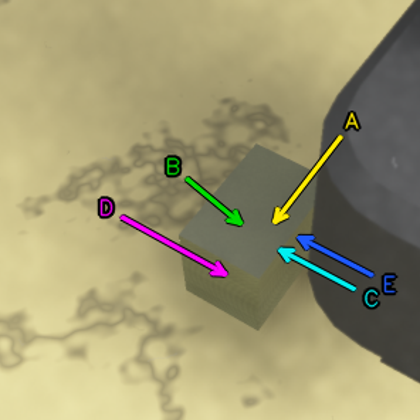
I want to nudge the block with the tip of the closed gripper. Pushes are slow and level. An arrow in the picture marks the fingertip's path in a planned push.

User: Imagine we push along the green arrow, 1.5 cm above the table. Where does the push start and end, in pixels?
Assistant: From [187, 179] to [240, 223]

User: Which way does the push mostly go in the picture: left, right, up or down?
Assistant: right

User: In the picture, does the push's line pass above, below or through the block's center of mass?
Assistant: Through it

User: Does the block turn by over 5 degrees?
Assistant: No.
